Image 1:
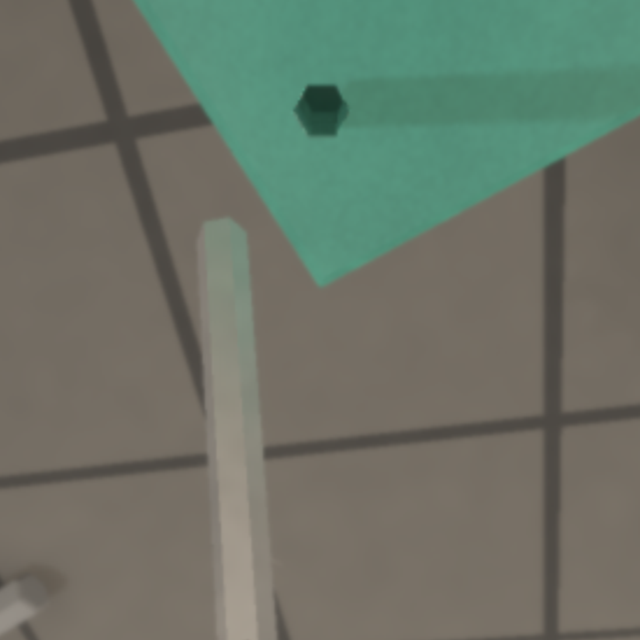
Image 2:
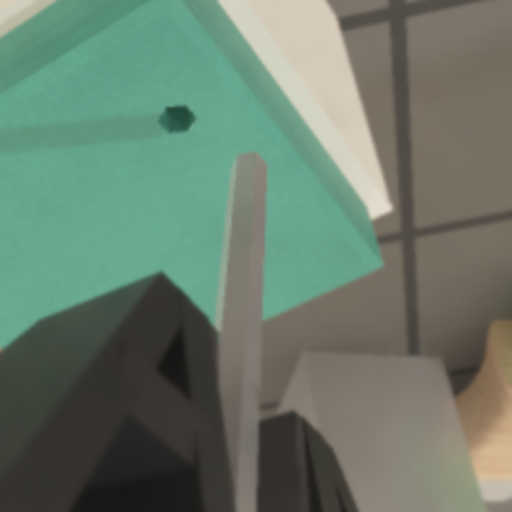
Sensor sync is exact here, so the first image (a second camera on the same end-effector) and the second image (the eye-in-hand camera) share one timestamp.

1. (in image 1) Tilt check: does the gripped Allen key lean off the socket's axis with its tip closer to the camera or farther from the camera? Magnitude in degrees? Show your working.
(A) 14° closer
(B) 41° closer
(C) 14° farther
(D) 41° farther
If it were straight, the gripped Allen key would be seen about 30° from end-on
It's seen about 44° from end-on
Its rear end leans 44 - 30 = 14° farther from the camera, so its tip points closer to the camera
Answer: A

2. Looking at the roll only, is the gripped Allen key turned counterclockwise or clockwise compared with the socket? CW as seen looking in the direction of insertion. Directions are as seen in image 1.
Counterclockwise

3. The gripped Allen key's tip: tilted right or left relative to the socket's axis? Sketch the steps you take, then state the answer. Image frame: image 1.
Tip at (221, 234)
30 mm back along its center line: (244, 594)
If it were straight, that would be at (159, 510)
The difference has a component of 97.6 px right
At about 16.68 px/mm, that's 97.6 / 16.68 = 5.9 mm
Its rear end leans asin(5.9 / 30) = 11° that way, so its tip points left
Answer: Left

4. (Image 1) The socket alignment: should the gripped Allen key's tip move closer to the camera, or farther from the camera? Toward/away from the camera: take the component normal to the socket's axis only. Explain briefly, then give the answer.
Image 1: tip at (221, 234), socket at (321, 111)
Image 2: tip at (249, 166), socket at (177, 120)
Let g be the gap along the axis, d the offset away from image 1's camera, and s the offset to the right in image 1
s ≈ -5.9 mm
In image 1 it looks 8.8 mm out along the axis: 0.39 g + 0.92 d + 0.08 s = 8.8
In image 2 it looks 5.3 mm out along the axis: 0.63 g - 0.75 d - 0.19 s = 5.3
Solving: g = 12.4 mm, d = 4.8 mm
Answer: Closer
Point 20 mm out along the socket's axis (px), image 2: (189, 247)
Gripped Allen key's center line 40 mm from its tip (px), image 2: (231, 423)
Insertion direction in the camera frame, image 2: [-0.08, -0.77, 0.63]
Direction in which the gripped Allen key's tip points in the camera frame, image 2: [0.07, -0.56, 0.82]
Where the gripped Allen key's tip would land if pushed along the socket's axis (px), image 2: (237, 91)
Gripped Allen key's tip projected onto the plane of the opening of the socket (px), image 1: (238, 155)
